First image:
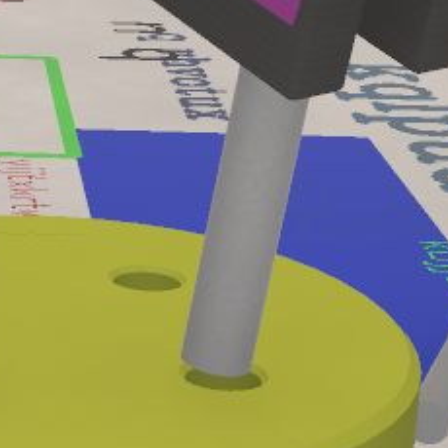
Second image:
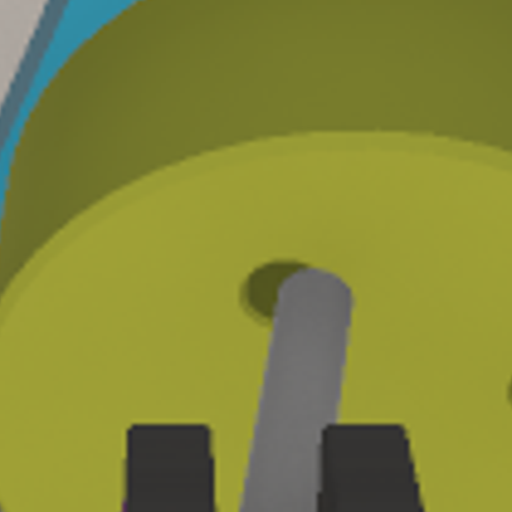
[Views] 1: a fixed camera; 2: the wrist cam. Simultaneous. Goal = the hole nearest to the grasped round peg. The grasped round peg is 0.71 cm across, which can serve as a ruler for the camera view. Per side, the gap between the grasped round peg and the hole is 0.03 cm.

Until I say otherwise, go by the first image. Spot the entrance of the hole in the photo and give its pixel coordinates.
(223, 373)
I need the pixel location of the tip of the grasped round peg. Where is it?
(215, 361)
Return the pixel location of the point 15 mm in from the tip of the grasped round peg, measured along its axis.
(245, 220)
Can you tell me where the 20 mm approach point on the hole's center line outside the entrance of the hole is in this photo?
(237, 184)
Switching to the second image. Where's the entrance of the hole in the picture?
(285, 295)
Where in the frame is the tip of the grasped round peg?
(315, 299)
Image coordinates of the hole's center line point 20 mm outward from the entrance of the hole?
(283, 444)
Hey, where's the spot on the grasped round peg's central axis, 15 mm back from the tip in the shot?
(299, 399)
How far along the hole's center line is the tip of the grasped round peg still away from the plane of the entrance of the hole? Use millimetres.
2 mm
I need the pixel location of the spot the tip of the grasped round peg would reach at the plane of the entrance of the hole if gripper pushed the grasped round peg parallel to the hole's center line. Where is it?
(315, 282)
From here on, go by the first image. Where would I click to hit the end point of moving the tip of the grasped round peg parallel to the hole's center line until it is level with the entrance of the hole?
(214, 384)
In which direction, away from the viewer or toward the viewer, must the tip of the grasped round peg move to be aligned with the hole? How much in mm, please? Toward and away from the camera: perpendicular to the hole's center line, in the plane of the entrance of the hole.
3 mm away
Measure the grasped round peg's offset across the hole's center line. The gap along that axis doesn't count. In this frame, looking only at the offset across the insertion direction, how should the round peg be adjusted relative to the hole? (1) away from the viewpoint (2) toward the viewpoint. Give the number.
1
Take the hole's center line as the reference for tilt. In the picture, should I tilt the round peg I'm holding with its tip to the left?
No
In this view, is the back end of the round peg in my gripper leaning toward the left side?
No
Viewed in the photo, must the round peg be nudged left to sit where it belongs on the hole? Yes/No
No
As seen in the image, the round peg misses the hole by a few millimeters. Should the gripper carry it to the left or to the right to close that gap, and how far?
To the right, 1 mm
